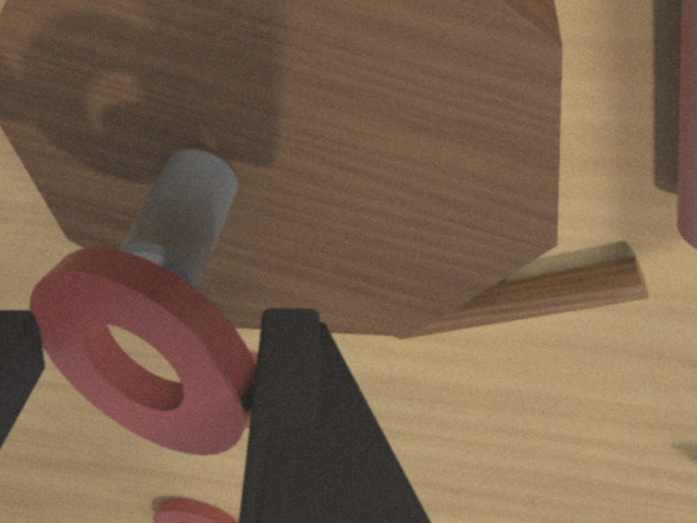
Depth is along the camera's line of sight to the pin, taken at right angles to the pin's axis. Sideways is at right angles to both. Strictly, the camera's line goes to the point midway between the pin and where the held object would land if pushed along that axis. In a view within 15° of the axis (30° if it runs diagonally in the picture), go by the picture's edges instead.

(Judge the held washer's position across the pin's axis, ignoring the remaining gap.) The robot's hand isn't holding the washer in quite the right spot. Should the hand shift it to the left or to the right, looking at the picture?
It should shift it to the left.

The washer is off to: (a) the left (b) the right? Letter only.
b

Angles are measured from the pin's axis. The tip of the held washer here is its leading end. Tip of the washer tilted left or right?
Right

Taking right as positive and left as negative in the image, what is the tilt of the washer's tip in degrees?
14°

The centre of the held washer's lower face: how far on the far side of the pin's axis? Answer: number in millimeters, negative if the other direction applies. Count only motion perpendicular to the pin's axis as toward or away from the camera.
-1.6
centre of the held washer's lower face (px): [153, 341]
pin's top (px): [154, 277]
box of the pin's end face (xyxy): [118, 251, 190, 300]
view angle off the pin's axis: 57 deg
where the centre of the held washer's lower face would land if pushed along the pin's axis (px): [180, 280]
